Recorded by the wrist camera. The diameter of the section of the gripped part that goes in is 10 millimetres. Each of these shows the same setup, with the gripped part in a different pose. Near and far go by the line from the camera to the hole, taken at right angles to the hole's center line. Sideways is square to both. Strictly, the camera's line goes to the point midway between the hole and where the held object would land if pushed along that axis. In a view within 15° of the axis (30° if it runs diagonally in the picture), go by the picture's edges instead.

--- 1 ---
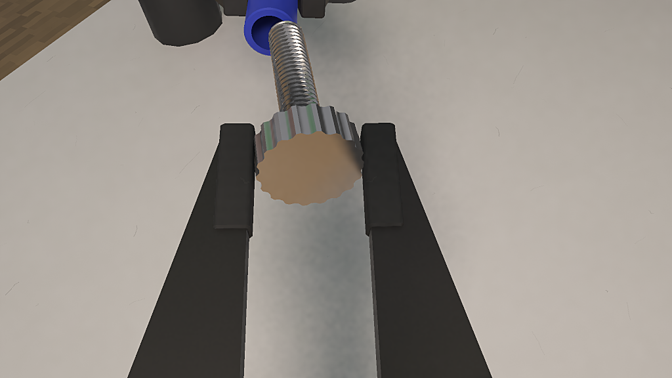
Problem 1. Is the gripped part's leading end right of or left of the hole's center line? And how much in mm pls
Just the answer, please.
right, 4.3 mm
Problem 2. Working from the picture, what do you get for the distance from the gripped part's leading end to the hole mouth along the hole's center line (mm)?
0.9 mm

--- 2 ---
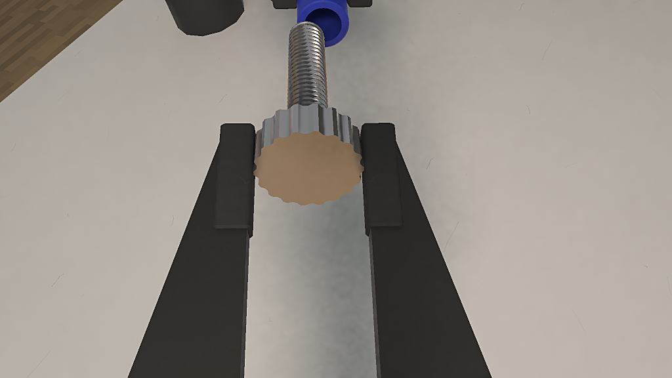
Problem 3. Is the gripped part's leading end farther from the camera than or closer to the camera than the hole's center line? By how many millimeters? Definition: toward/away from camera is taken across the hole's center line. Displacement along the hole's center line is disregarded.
farther, 1.3 mm
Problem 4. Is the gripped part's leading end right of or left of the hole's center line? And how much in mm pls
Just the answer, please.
left, 4.7 mm
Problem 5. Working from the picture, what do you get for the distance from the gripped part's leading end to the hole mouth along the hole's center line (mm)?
3.2 mm

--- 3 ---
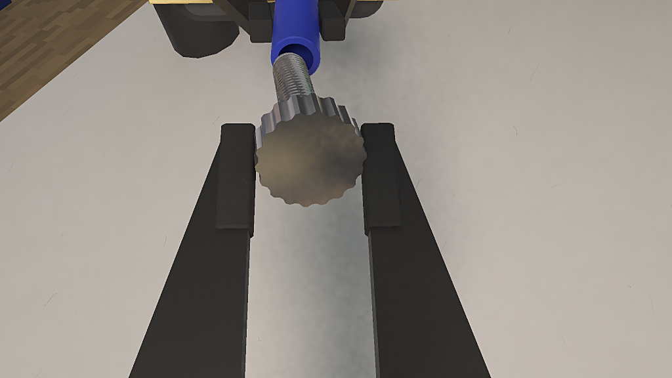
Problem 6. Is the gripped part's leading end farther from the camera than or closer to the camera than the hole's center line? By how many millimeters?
farther, 0.2 mm
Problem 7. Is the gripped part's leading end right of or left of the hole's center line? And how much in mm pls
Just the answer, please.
left, 1.7 mm
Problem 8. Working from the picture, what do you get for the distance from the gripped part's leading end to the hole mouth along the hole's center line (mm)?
4.6 mm

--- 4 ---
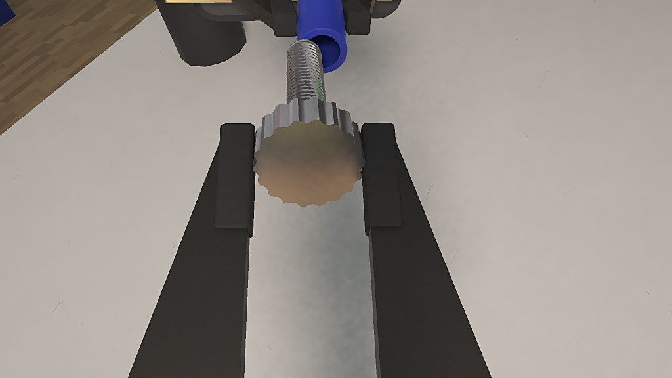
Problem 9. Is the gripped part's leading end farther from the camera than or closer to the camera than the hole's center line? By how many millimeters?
closer, 0.4 mm
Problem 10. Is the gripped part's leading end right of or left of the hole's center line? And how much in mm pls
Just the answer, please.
left, 5.2 mm
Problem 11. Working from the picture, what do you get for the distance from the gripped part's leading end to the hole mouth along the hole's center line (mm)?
2.0 mm

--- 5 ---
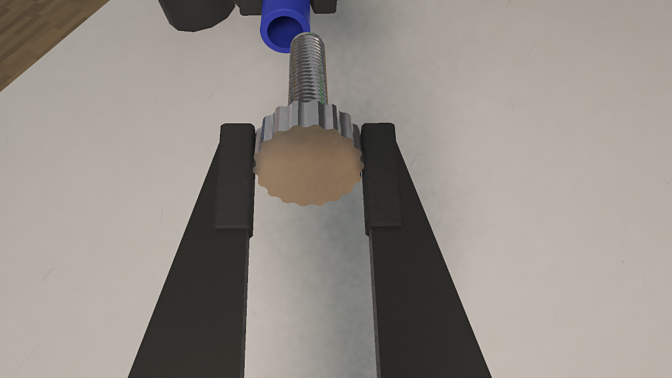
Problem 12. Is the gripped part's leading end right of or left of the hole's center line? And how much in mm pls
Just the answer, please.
right, 6.4 mm
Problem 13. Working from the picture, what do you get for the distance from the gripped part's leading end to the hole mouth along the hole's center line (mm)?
7.6 mm

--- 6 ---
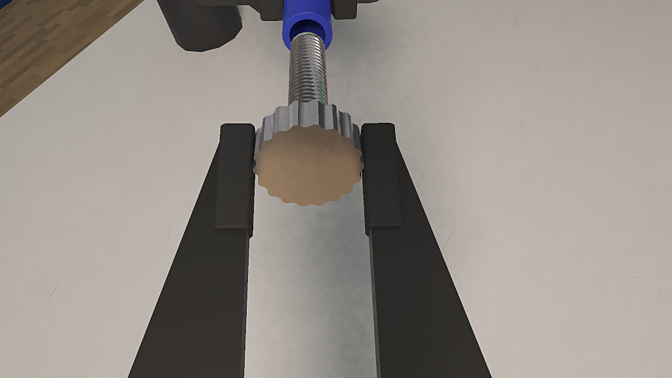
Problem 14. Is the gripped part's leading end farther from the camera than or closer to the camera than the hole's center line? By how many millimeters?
0.0 mm
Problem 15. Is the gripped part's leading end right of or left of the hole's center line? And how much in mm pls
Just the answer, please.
0.0 mm
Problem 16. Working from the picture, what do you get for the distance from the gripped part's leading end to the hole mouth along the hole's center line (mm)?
6.2 mm

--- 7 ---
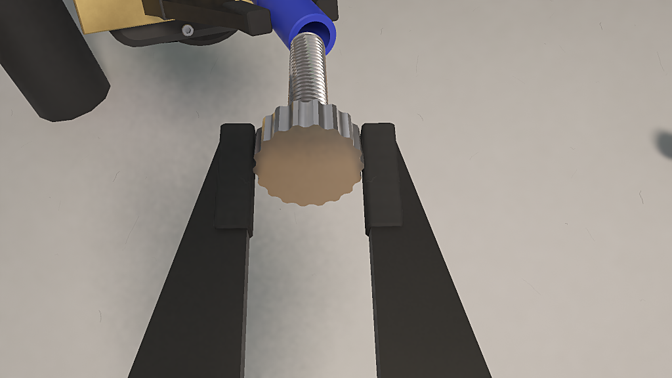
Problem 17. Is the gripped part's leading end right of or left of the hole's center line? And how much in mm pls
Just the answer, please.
left, 2.6 mm
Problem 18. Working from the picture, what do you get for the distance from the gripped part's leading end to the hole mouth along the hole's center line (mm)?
2.6 mm

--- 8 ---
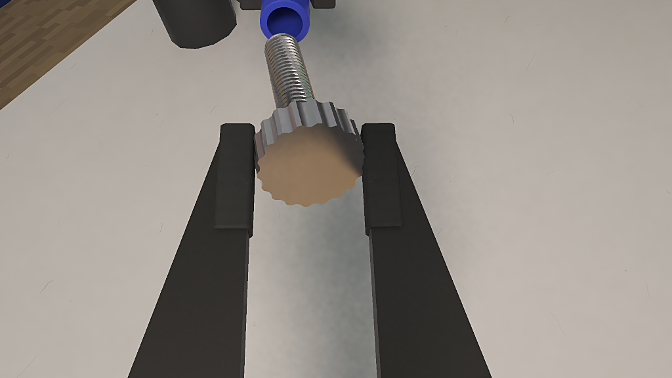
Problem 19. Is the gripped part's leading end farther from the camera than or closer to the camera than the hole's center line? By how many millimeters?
farther, 1.5 mm
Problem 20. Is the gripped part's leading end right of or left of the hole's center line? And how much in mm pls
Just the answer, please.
left, 0.6 mm
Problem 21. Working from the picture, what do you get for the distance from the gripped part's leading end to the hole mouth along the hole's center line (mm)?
11.2 mm
